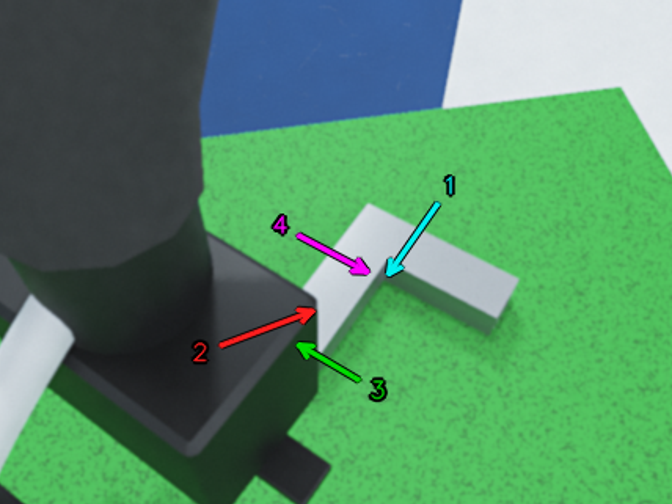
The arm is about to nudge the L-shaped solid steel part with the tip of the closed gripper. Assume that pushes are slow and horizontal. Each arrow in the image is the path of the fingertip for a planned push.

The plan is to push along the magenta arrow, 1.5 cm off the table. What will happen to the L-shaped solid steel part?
It slides along with almost no turn.
